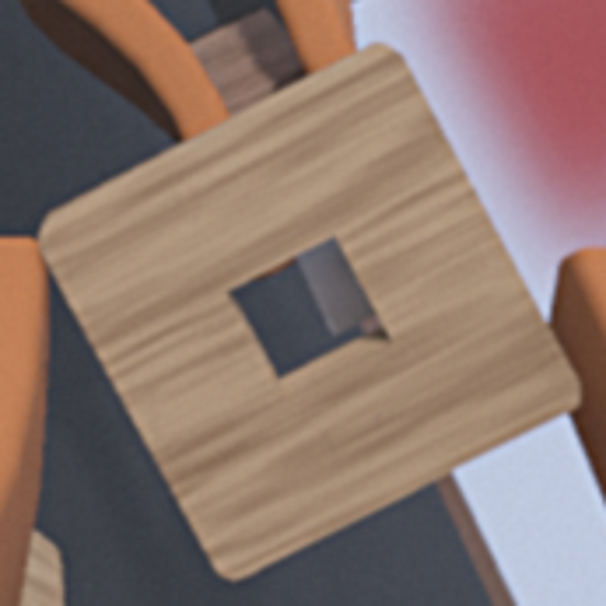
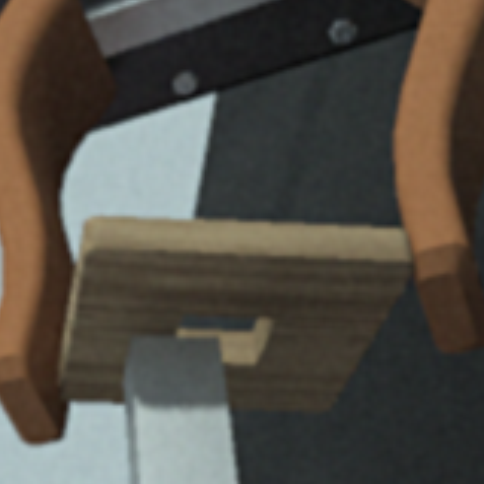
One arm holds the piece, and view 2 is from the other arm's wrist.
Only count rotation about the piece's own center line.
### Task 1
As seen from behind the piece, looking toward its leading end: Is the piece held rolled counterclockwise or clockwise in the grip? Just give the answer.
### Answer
Counterclockwise
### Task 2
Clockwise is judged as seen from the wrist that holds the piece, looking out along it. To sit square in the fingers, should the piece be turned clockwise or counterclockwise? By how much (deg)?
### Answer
29 degrees clockwise
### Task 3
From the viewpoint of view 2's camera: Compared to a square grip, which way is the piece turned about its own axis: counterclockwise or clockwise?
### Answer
Clockwise
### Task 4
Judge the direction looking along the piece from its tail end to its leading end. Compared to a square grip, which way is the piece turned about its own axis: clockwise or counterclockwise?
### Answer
Counterclockwise
